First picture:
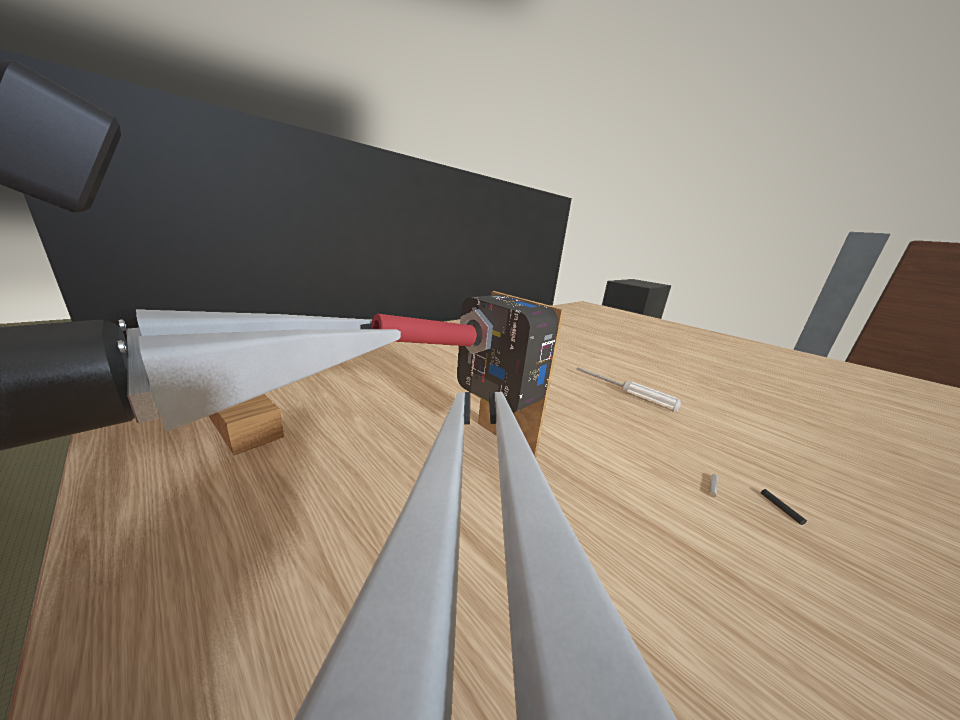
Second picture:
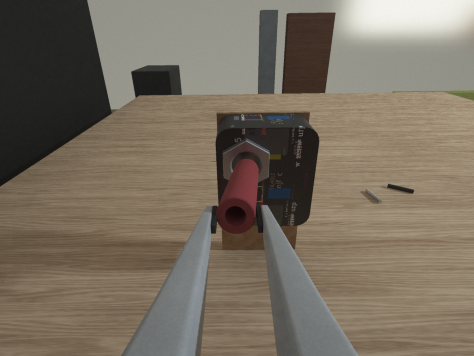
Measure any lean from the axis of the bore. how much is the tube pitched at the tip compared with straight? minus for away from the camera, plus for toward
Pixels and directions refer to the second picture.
-12°

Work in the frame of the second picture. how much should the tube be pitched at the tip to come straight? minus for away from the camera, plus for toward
+12°

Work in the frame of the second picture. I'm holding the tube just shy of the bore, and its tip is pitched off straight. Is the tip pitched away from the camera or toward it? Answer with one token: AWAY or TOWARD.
AWAY

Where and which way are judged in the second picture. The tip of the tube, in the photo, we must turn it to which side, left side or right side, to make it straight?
left

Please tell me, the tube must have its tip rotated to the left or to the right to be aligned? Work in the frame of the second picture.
To the left.

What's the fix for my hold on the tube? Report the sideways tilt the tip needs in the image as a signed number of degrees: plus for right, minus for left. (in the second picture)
-5°

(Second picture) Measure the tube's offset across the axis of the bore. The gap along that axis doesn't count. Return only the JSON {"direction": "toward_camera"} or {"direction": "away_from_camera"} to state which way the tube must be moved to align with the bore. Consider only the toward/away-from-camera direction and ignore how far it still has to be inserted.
{"direction": "toward_camera"}

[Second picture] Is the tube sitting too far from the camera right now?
Yes
